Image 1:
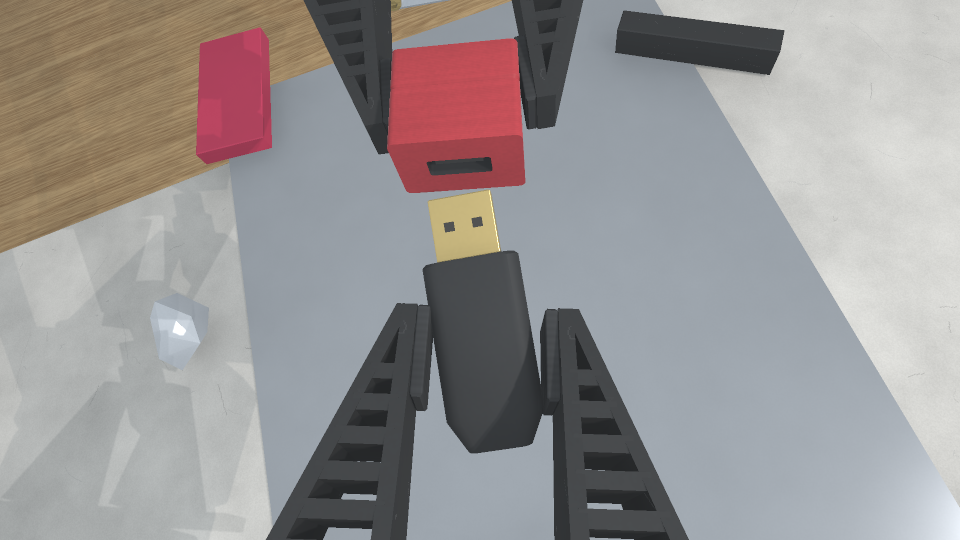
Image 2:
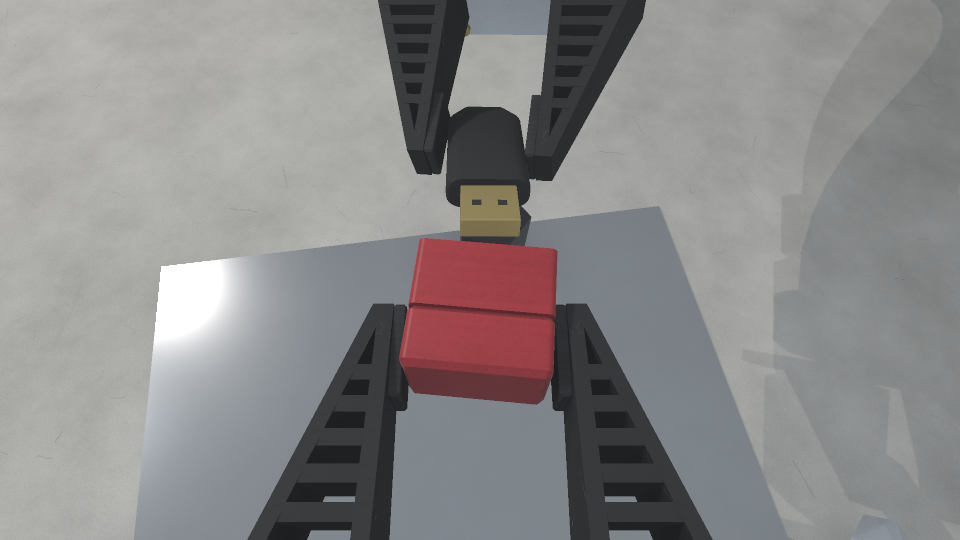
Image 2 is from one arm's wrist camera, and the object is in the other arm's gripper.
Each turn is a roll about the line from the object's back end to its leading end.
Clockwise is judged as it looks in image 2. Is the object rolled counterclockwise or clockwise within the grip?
clockwise

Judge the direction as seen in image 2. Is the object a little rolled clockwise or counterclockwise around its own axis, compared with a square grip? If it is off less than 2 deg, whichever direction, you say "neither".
clockwise

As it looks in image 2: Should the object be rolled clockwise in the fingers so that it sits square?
no

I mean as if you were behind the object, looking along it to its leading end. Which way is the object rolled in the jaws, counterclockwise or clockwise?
counterclockwise
